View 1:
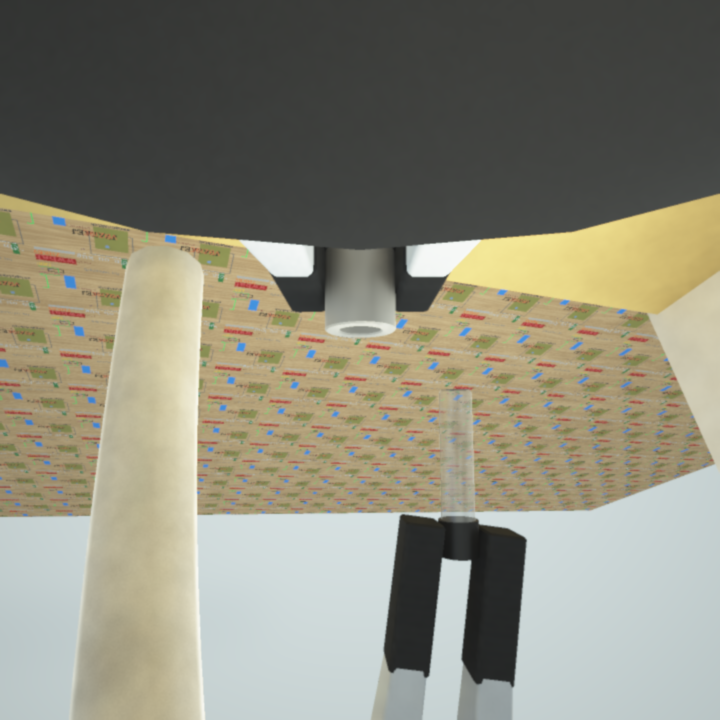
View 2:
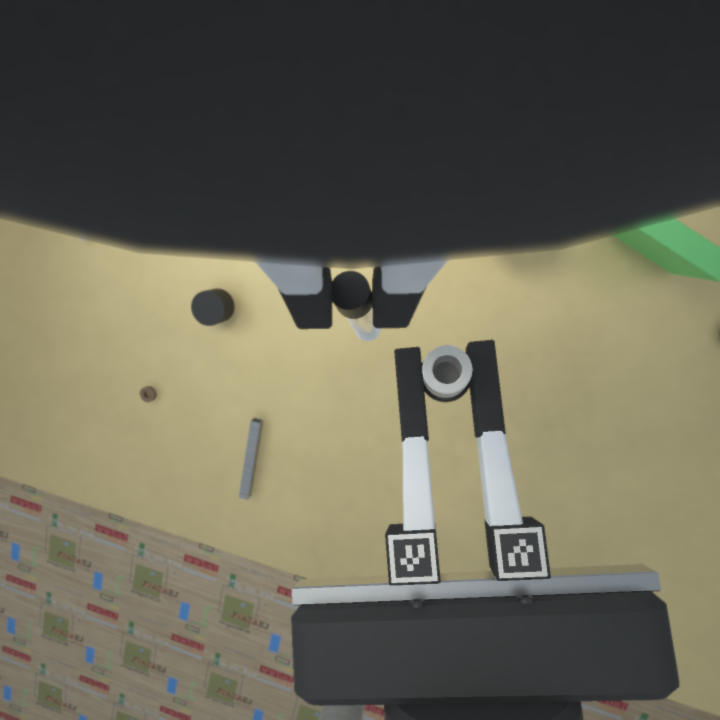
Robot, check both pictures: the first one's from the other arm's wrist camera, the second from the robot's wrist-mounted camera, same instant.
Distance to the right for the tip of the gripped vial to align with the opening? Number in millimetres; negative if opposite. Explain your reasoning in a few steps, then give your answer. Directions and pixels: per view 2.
Tip at [368, 329], opening at [447, 369]
Gap along the axis ≈ 12.7 mm
Pushed straight in, it lands at [372, 336]
Its miss has a component of 74.1 px to the left
Scale that way ≈ 2.92 px/mm
Offset = 74.1 / 2.92 = 25.4 mm
Answer: +25.4
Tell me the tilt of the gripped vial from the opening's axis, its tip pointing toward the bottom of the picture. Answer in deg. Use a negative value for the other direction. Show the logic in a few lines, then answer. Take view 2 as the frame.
Tip at [368, 329]
30 mm back along its center line: [355, 303]
If it were straight, that would be at [355, 306]
The difference has a component of 3.9 px toward the top of the picture
At about 3.65 px/mm, that's 3.9 / 3.65 = 1.1 mm
Its back end leans asin(1.1 / 30) = 2° that way, so its tip points toward the bottom of the picture
Answer: +2
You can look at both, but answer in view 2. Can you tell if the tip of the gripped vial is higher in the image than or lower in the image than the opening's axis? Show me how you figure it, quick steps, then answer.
Tip at [368, 329], opening at [447, 369]
Gap along the axis ≈ 12.7 mm
Pushed straight in, it lands at [372, 336]
Its miss has a component of 34.5 px toward the top of the picture
Scale that way ≈ 2.87 px/mm
Offset = 34.5 / 2.87 = 12.0 mm
Answer: higher
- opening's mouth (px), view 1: [360, 330]
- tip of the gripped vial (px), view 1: [454, 389]
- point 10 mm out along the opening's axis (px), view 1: [360, 372]
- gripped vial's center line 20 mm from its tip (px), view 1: [456, 468]
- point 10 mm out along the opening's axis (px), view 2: [448, 365]
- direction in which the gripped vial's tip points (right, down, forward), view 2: [0.13, 0.17, 0.98]
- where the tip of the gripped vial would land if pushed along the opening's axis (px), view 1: [453, 341]
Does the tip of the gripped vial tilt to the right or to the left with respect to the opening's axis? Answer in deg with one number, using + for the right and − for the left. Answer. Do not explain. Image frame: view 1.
0
